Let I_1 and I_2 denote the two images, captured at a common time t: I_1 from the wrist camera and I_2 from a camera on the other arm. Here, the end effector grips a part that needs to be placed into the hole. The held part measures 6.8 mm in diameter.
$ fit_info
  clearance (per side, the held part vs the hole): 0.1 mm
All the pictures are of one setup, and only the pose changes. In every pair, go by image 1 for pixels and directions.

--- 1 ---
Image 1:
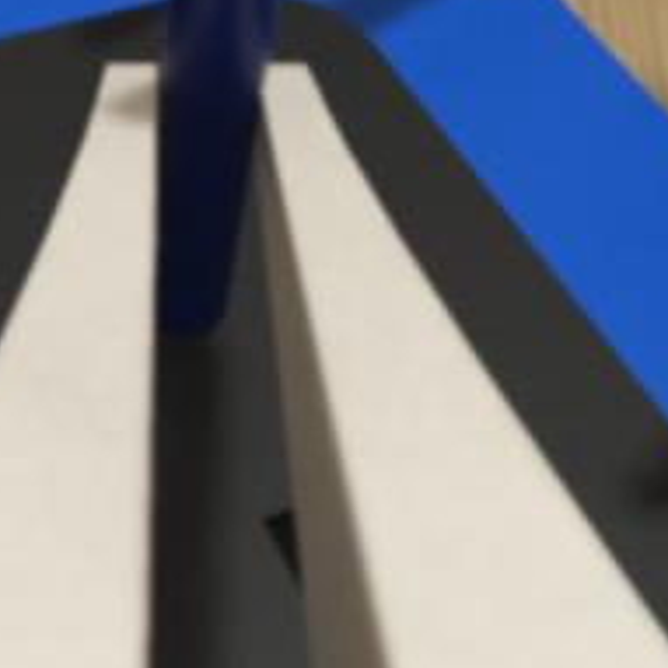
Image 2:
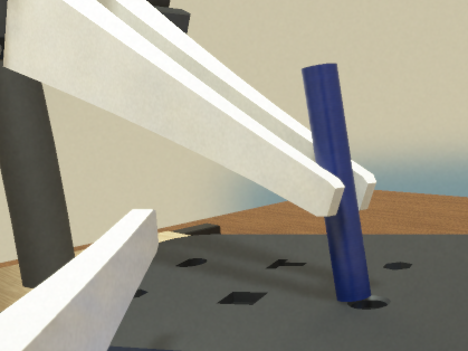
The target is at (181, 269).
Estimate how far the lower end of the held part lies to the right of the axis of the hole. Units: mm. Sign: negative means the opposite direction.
+0.5
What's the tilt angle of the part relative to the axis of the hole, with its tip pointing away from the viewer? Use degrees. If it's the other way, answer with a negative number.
+6

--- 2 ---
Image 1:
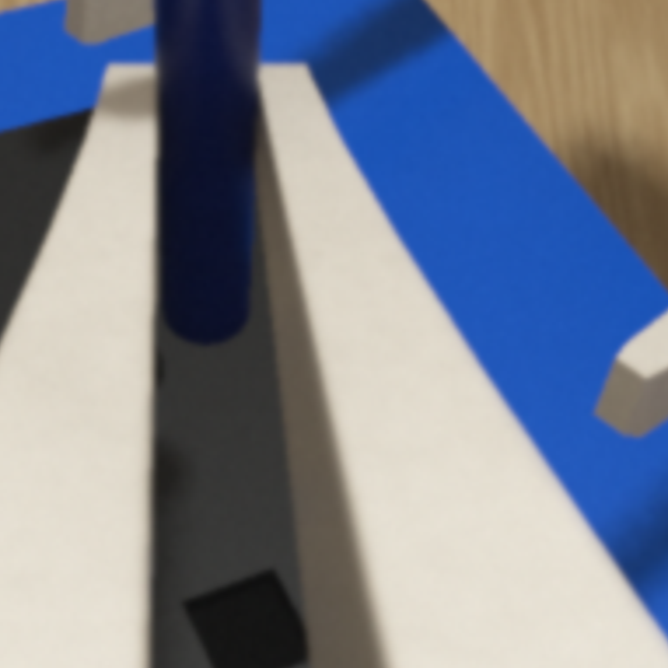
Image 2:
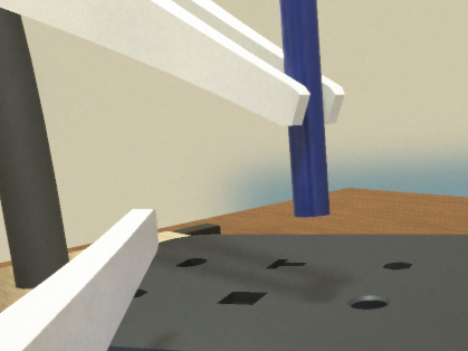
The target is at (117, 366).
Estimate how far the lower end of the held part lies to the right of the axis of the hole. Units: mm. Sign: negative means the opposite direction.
+6.8
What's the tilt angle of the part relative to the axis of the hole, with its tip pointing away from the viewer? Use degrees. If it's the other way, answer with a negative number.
+4
